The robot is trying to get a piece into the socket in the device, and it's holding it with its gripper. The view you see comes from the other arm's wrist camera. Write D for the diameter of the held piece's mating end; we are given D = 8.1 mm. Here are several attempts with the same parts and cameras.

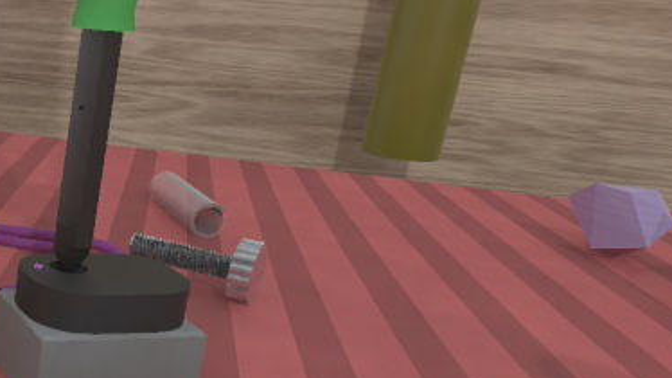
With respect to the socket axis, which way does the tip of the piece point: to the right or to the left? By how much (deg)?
Left, 0.1°

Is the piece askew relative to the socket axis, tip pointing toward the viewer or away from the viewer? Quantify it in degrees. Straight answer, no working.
0.0°

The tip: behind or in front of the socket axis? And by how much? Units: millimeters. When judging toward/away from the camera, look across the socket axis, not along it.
0 mm

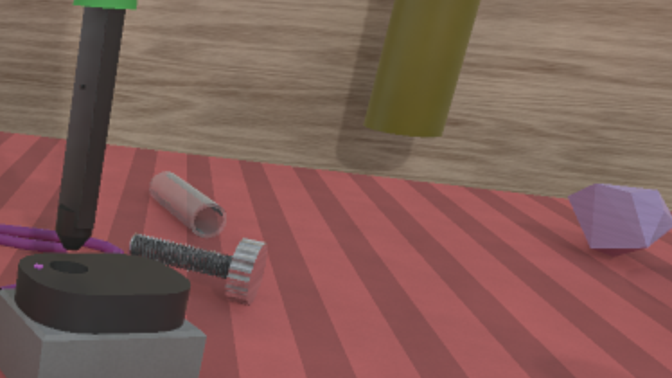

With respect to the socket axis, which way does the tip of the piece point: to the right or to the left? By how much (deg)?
0.0°

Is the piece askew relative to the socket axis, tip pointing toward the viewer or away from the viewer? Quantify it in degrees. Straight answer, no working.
0.0°

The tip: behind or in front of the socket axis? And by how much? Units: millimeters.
0 mm

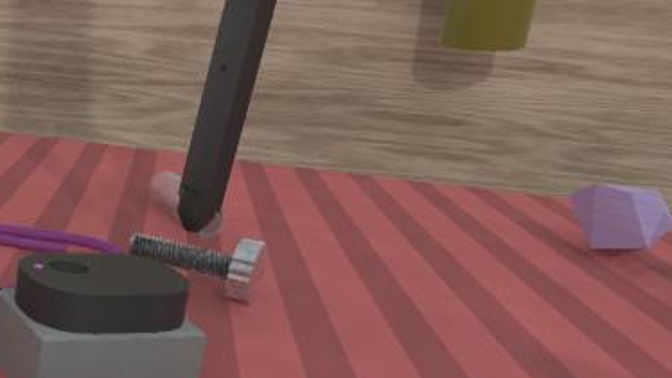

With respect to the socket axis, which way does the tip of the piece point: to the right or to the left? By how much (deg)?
Left, 3.5°

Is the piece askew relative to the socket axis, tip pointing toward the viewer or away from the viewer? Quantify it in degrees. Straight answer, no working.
Away, 2.5°

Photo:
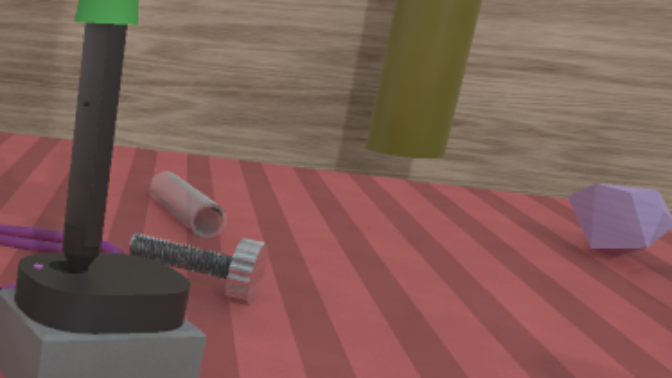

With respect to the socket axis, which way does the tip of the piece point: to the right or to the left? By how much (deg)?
Right, 1.6°

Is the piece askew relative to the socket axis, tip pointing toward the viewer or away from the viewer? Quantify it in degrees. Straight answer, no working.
Toward, 2.1°

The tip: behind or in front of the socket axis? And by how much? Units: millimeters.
In front, 4 mm

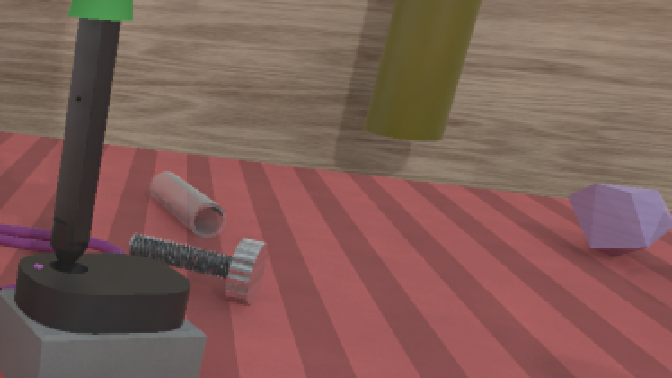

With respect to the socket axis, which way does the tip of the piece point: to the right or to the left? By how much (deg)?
0.0°

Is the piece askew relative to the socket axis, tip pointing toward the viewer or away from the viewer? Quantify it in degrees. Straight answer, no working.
0.0°

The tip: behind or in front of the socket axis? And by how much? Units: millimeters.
In front, 4 mm

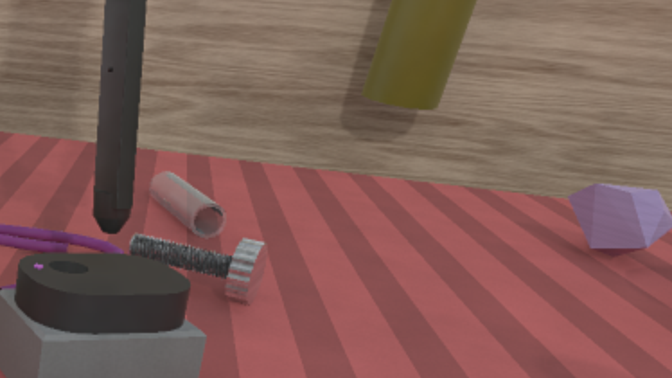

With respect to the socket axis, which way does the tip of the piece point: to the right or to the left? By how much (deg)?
Right, 4.7°

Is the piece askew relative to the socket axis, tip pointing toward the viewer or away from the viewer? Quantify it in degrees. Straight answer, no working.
Toward, 4.6°

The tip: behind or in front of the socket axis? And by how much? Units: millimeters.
Behind, 4 mm

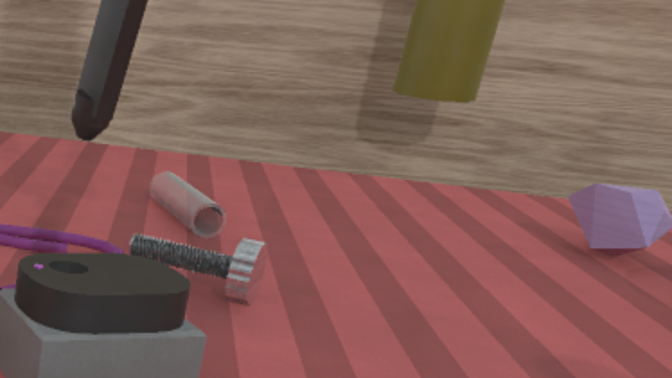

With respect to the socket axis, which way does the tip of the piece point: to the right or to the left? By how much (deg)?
Left, 7.7°

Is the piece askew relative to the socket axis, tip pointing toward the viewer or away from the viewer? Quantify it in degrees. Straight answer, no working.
Away, 10.3°

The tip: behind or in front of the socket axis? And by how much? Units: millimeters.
In front, 2 mm

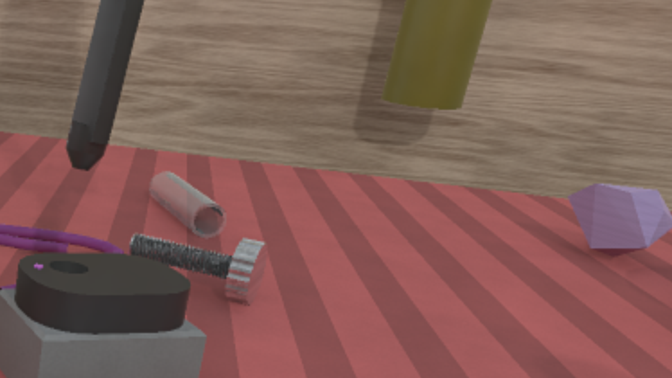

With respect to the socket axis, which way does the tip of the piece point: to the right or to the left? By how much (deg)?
Left, 5.9°

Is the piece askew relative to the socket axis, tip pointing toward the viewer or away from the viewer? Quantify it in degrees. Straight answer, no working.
Toward, 6.0°

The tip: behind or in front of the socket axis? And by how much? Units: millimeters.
In front, 4 mm
